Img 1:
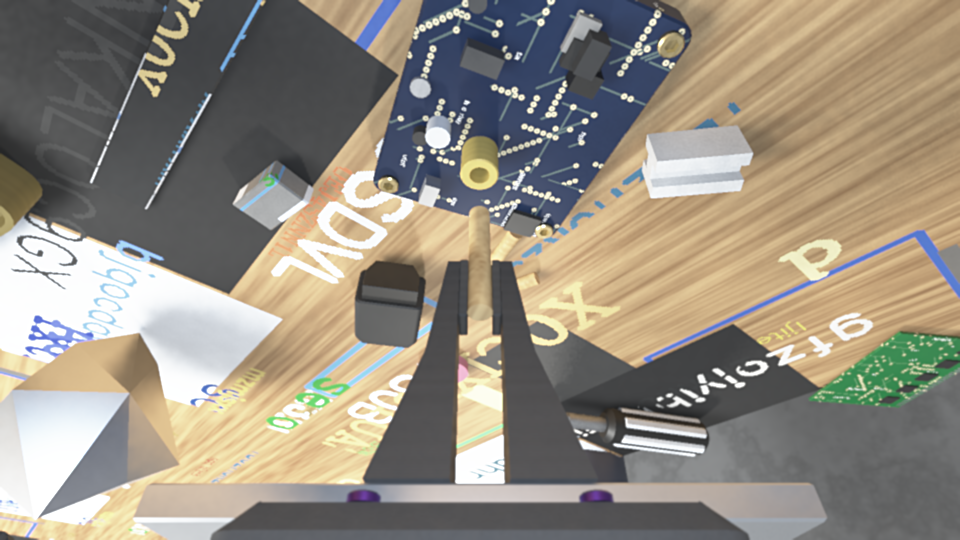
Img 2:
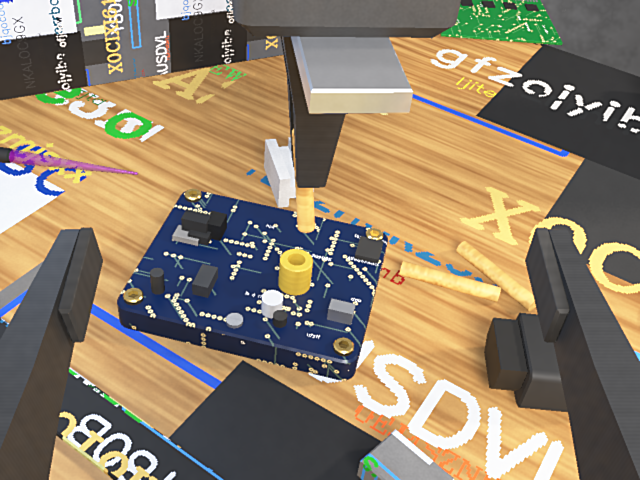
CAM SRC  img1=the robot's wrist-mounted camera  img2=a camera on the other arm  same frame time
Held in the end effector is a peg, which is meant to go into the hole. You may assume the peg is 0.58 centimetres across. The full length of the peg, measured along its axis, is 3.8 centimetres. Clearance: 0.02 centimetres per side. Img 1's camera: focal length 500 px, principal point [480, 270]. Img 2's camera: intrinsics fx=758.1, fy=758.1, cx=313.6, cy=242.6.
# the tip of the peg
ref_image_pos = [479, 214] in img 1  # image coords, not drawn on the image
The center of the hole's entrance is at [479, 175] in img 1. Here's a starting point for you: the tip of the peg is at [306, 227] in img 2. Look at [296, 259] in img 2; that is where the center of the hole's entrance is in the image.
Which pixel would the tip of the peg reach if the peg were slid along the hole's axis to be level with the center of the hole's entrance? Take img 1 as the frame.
[480, 181]
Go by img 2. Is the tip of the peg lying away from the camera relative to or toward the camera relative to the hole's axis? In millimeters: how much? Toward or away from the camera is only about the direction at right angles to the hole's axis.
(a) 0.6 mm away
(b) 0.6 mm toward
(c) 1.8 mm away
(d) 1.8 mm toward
a
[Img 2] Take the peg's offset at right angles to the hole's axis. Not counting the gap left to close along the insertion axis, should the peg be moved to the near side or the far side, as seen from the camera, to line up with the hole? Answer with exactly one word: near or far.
near
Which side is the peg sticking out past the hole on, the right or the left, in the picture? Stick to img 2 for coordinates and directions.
right
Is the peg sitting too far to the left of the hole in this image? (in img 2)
No
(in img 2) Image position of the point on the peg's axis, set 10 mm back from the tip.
[305, 203]
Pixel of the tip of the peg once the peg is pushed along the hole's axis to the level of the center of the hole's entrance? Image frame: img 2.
[303, 258]
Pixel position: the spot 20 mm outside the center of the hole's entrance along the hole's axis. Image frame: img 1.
[478, 221]
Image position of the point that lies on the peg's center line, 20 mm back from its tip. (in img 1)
[479, 260]
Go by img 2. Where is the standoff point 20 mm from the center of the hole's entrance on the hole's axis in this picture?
[300, 215]
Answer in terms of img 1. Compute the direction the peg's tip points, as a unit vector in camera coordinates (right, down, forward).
[0.00, -0.68, 0.74]
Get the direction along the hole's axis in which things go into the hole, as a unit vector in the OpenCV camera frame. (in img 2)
[-0.08, 0.74, 0.67]
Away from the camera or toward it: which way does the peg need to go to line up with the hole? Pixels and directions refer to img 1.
toward
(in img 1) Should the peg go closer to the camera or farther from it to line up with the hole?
Closer
